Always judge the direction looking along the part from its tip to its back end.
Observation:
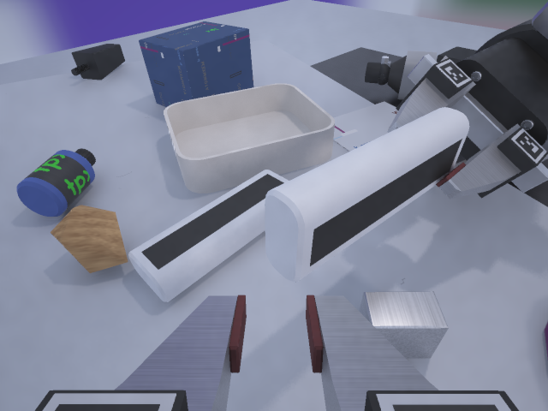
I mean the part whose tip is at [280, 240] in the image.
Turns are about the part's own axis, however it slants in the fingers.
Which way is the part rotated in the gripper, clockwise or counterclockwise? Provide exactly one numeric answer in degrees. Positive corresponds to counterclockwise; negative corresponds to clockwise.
28
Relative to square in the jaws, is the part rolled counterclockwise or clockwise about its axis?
Counterclockwise
